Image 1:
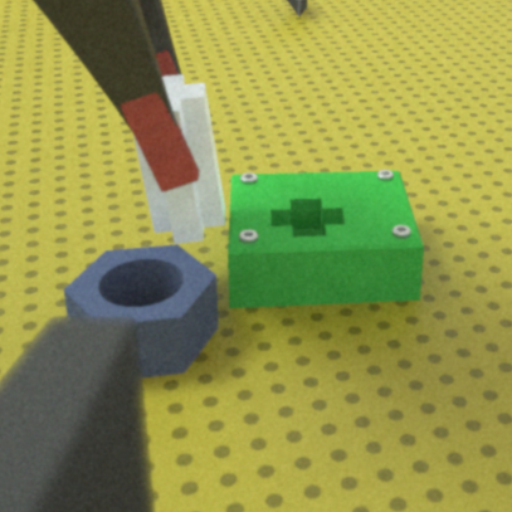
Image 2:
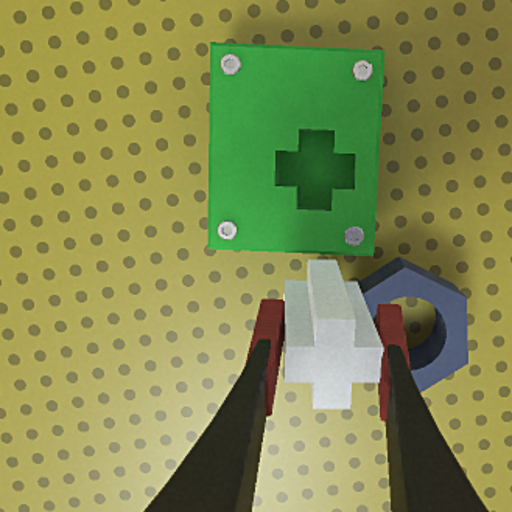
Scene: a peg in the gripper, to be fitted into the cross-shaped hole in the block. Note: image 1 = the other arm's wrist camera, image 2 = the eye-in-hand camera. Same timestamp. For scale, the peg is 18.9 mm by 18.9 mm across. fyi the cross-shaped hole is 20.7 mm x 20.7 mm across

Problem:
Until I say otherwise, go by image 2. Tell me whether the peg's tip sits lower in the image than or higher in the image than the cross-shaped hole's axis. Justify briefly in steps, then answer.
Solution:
Tip at [320, 294], cross-shaped hole at [315, 170]
Gap along the axis ≈ 1.5 mm
Pushed straight in, it lands at [320, 292]
Its miss has a component of 122.8 px toward the bottom of the picture
Scale that way ≈ 3.79 px/mm
Offset = 122.8 / 3.79 = 32.4 mm
Final answer: lower
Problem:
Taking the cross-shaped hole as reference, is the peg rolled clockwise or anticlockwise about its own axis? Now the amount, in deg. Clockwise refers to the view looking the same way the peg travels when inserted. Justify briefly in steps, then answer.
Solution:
Across its tip, its midline runs from [284, 293] to [356, 294]
Matched to the cross-shaped hole, that would run from [284, 293] to [356, 294]
So it's rolled about 0°
Final answer: 0 degrees
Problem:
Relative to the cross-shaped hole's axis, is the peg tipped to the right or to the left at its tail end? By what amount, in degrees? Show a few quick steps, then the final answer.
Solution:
Tip at [320, 294]
30 mm back along its center line: [329, 342]
If it were straight, that would be at [316, 328]
The difference has a component of 13.4 px to the right
At about 4.77 px/mm, that's 13.4 / 4.77 = 2.8 mm
Its tail end leans asin(2.8 / 30) = 5° that way, so its tip points to the left
Final answer: 5 degrees right
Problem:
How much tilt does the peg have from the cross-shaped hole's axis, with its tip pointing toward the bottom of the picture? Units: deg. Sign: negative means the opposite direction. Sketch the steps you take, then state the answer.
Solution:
Tip at [320, 294]
30 mm back along its center line: [329, 342]
If it were straight, that would be at [316, 328]
The difference has a component of 14.4 px toward the bottom of the picture
At about 4.59 px/mm, that's 14.4 / 4.59 = 3.1 mm
Its tail end leans asin(3.1 / 30) = 6° that way, so its tip points toward the top of the picture
Final answer: -6
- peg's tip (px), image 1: [190, 220]
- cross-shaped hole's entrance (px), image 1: [307, 216]
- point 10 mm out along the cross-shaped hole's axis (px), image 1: [307, 185]
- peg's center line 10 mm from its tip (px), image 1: [185, 191]
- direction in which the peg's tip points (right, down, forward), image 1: [0.04, 0.86, 0.51]
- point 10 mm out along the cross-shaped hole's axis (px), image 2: [313, 171]
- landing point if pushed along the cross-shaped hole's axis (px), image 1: [190, 225]
